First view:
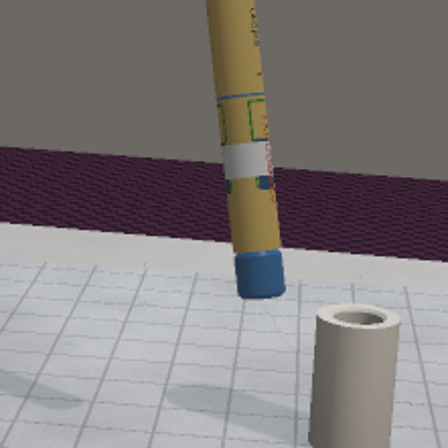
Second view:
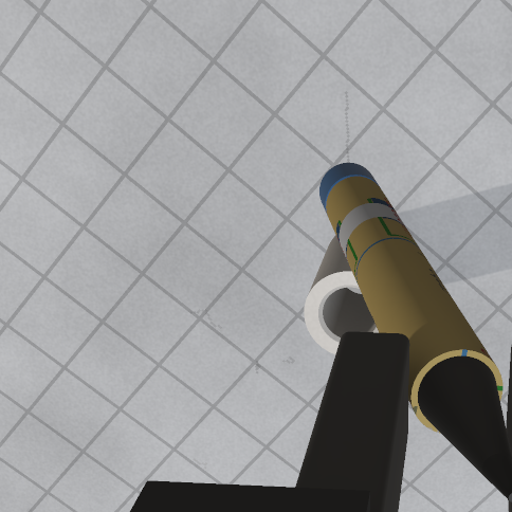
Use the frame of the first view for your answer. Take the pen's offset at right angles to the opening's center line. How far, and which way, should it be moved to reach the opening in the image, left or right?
21.7 mm right

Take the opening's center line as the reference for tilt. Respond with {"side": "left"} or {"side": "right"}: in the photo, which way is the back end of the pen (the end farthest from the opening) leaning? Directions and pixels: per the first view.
{"side": "left"}

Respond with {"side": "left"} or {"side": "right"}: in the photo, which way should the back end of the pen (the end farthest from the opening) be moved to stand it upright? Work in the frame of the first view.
{"side": "right"}

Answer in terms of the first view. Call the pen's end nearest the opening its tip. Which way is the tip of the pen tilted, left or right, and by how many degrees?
Right, 10 degrees

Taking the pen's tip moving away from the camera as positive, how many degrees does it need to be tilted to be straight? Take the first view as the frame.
11°

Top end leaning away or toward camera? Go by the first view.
away

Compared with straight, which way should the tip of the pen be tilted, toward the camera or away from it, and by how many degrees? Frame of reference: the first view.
Away from the camera, 11°

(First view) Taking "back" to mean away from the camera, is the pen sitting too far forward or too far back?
too far forward

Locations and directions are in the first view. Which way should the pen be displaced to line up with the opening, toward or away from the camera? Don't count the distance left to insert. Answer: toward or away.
away
